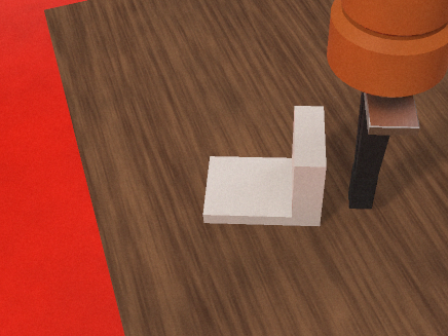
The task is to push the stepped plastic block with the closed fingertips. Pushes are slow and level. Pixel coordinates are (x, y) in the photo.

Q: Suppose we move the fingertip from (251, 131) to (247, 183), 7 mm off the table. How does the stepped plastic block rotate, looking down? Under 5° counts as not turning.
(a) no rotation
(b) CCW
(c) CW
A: b
